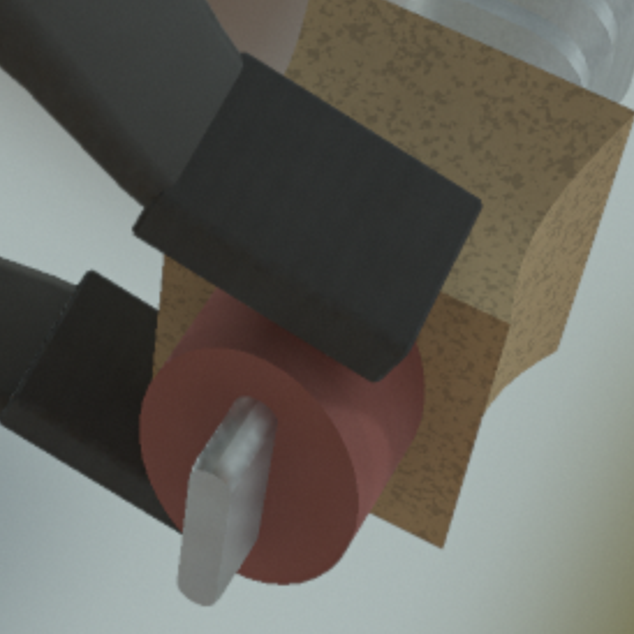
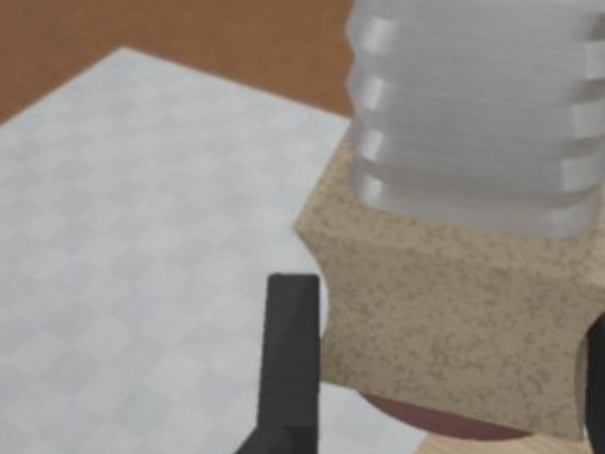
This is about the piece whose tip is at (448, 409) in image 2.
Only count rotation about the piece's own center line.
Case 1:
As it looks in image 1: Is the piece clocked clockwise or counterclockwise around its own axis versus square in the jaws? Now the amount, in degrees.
Counterclockwise, 18°
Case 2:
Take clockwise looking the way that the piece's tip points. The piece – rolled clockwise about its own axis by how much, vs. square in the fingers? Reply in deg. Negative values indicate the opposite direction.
18
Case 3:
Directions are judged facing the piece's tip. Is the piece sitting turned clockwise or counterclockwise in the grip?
Counterclockwise
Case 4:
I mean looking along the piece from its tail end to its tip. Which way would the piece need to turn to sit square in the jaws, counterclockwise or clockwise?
Counterclockwise
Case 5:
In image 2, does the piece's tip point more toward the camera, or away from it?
Away
